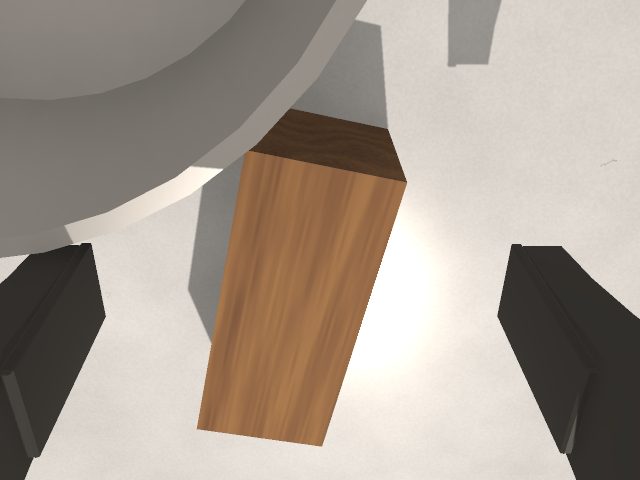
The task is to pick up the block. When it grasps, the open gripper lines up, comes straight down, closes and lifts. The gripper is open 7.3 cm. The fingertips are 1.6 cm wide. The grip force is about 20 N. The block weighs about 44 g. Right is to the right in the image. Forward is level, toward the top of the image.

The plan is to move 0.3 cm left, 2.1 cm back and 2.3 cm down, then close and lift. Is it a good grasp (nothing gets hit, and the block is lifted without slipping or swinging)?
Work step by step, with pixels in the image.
Open fingertips: (131, 301) and (448, 301)
Their height above the table: 2.4 cm
Way in: clear.
The fingers overlap it by 0.7 cm from their tips.
Width at the pads: 3.5 cm
Once gripped, the pads press on it about 10° from head-on.
Weight: about 44 g
Center of mass: (290, 281), 0.0 cm horizontally from the middle of where it's gripped
The pads can hold that.
Answer: Yes

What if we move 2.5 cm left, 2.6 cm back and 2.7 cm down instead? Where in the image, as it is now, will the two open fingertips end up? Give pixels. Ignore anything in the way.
(45, 311) and (350, 310)

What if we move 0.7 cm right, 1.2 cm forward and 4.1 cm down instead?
(172, 136) and (489, 138)
